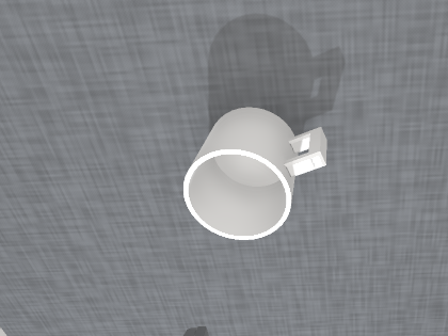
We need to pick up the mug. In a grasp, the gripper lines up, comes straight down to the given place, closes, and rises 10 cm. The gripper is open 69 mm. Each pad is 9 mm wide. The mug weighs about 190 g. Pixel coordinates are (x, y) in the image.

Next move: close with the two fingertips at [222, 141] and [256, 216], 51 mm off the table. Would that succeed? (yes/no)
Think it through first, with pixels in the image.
Way in: a finger hits the mug at [219, 153].
Answer: no
